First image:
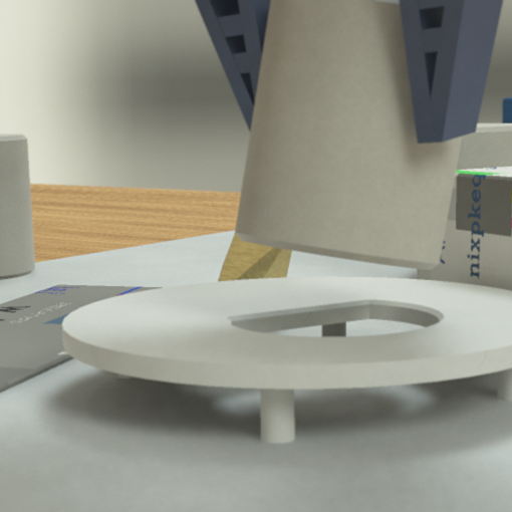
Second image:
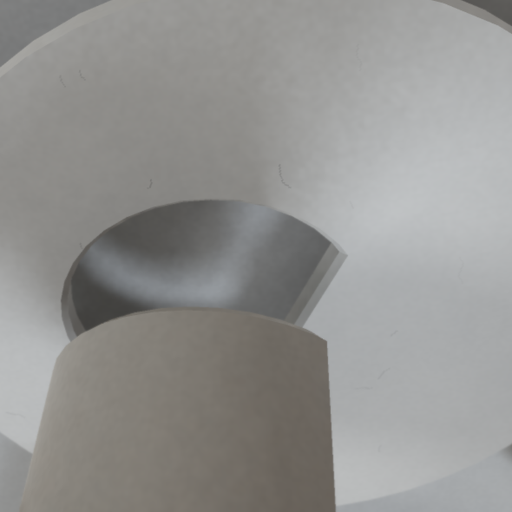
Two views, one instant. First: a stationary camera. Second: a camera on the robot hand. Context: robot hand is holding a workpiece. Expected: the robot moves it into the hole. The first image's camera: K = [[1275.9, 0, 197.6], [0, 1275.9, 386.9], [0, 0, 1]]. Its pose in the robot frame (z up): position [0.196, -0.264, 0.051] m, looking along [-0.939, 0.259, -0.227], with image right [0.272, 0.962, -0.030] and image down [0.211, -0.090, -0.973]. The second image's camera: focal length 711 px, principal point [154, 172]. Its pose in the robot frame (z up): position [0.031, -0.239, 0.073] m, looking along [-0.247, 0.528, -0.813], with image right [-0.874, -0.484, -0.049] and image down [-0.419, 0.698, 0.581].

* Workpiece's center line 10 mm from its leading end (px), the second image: [206, 484]
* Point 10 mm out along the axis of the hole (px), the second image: [213, 386]
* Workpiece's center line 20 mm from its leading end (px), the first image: [354, 134]
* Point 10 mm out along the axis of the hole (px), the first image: [333, 257]
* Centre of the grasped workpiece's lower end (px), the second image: [212, 391]
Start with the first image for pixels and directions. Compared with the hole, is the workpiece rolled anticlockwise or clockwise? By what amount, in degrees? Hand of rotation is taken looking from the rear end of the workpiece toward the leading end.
17 degrees anticlockwise
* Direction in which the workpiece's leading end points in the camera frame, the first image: [-0.15, 0.98, 0.15]
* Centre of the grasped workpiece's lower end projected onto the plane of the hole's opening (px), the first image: [334, 316]
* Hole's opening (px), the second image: [211, 318]
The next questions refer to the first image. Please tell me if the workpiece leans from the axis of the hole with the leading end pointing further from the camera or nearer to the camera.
Nearer
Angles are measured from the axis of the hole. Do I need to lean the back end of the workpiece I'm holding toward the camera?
Yes.
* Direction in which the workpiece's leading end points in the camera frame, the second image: [0.12, -0.72, 0.69]
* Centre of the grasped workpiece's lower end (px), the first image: [333, 254]
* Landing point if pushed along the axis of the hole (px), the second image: [211, 318]
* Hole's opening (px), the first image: [334, 316]
